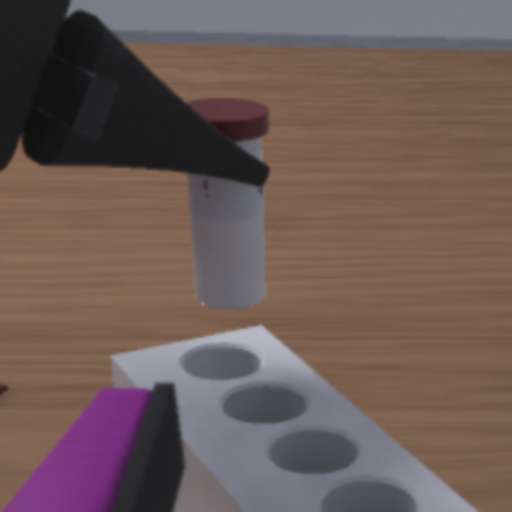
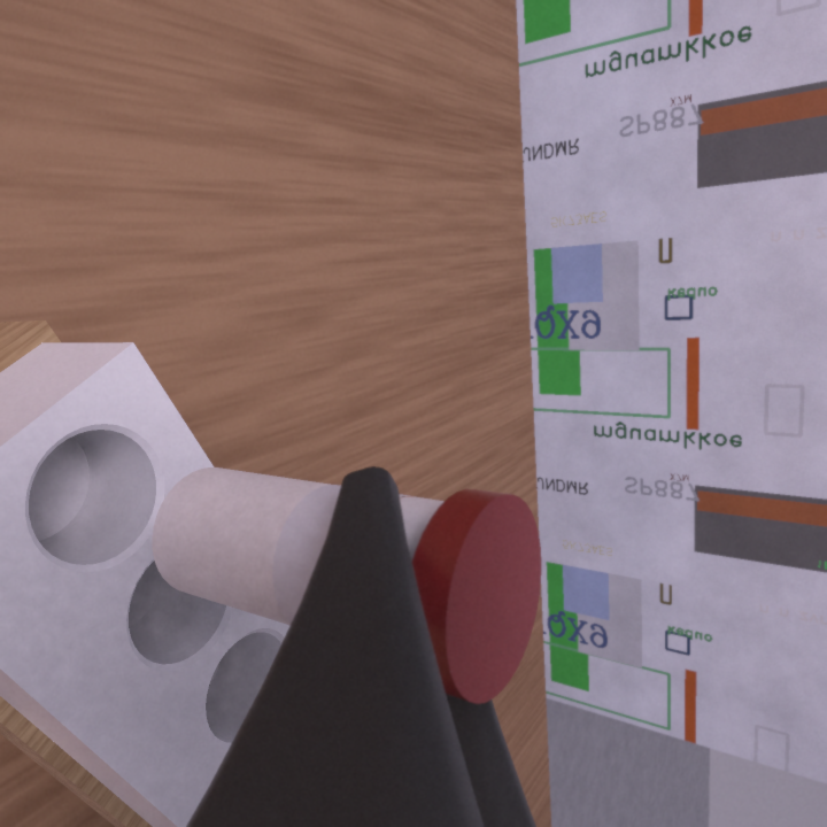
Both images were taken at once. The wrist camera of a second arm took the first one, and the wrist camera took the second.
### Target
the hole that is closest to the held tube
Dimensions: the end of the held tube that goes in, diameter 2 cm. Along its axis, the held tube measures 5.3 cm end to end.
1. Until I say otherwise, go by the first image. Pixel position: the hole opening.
(222, 360)

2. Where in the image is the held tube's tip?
(230, 297)

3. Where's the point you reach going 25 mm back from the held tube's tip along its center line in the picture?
(226, 212)

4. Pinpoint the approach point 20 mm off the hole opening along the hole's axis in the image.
(219, 298)

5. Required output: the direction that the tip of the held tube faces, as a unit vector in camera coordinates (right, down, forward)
[-0.04, 0.85, 0.52]

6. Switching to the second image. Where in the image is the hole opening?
(101, 497)

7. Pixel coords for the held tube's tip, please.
(202, 529)

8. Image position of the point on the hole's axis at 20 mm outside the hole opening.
(174, 513)

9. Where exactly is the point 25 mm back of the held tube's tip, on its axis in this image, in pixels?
(320, 555)

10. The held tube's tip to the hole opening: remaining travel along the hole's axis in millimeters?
21.8 mm

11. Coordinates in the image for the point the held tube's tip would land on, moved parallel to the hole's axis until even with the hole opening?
(122, 510)

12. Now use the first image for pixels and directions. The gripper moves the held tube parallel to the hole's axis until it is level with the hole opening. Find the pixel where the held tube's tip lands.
(233, 366)

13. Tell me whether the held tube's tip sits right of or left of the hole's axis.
Right

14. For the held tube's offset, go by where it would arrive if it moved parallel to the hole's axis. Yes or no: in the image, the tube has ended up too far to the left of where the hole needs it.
No

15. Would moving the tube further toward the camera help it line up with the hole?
No

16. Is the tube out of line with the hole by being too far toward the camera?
Yes

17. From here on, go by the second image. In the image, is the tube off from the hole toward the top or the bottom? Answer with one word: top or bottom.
bottom

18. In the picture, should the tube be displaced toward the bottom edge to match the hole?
No
